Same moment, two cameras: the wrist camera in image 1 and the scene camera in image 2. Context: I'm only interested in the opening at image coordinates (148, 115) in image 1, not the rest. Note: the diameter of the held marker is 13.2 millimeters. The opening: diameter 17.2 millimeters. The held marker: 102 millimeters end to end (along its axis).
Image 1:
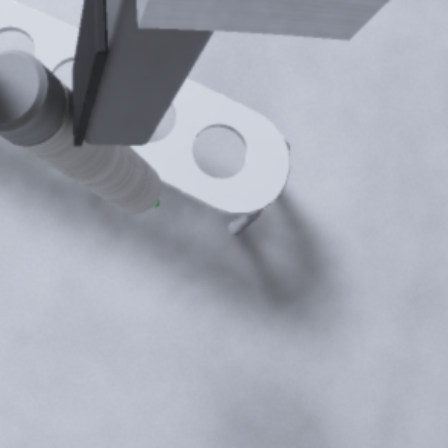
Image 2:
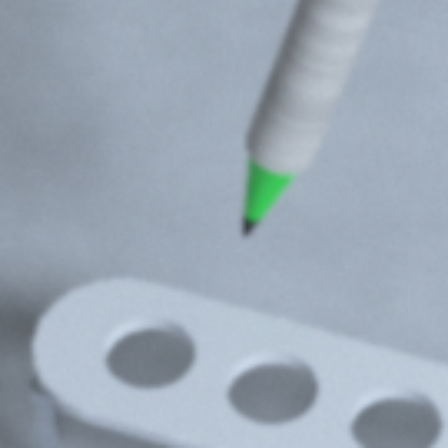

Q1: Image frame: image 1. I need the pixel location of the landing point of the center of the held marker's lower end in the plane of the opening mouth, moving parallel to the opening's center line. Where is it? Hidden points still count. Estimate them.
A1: (155, 210)

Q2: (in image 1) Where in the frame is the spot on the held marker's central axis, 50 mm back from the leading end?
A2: (105, 164)

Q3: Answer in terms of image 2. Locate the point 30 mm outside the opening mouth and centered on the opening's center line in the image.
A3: (271, 285)

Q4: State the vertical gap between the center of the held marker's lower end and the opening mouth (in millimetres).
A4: 10 mm

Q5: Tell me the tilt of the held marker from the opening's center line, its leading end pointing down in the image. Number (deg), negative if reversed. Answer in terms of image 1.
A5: 0

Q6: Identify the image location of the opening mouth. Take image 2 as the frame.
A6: (272, 388)

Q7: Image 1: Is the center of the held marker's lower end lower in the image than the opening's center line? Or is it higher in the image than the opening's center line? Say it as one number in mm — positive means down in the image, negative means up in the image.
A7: 30

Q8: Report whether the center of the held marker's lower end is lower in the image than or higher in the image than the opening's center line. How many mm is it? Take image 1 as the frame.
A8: lower, 30 mm

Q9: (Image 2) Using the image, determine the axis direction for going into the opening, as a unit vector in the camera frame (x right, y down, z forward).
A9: [-0.06, 0.62, 0.79]

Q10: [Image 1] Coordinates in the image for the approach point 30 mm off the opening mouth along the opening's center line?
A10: (152, 80)

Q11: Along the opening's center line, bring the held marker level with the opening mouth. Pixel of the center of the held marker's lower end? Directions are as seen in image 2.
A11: (246, 268)

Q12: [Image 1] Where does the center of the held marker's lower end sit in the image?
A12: (156, 204)

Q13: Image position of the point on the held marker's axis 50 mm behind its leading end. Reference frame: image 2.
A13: (318, 50)

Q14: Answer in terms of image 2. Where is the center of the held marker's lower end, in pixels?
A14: (245, 234)

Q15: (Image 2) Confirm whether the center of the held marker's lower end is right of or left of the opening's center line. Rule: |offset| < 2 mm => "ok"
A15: left

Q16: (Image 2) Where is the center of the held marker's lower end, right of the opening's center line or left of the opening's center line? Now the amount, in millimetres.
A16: left, 5 mm

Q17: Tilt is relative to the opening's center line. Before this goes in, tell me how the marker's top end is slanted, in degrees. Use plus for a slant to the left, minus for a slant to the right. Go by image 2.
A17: -16°

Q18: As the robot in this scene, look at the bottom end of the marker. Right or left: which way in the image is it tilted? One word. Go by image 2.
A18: left
